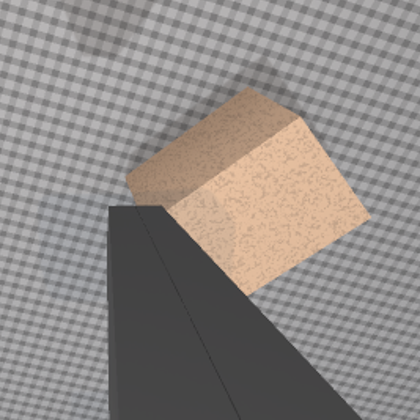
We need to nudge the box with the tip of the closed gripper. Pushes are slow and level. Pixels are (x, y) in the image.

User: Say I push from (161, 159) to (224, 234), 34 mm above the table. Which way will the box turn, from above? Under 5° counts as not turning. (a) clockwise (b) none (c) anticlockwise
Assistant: c
